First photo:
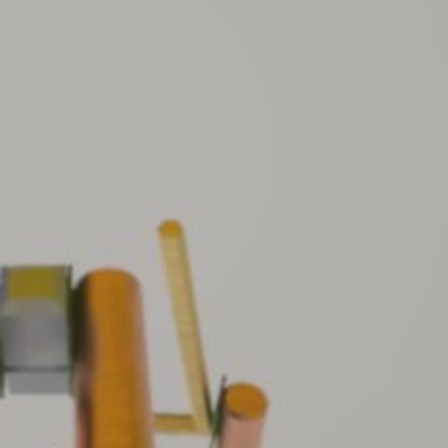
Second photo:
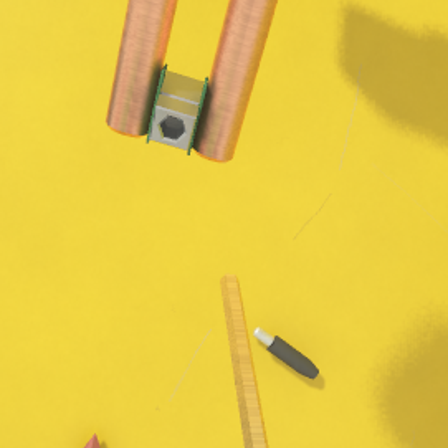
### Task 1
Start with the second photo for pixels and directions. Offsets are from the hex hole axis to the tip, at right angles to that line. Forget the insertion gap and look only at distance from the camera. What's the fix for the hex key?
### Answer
Move it toward the camera.
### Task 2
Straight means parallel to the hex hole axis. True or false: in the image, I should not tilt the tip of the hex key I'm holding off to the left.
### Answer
True
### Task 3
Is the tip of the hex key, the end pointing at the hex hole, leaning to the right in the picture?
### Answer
No
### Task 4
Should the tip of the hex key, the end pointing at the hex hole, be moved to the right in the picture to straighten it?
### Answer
Yes
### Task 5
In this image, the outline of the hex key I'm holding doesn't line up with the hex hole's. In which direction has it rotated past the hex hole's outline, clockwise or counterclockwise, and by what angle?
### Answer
Counterclockwise, 8°.
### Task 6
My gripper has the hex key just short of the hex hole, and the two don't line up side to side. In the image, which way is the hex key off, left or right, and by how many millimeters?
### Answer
Right, 19.6 mm
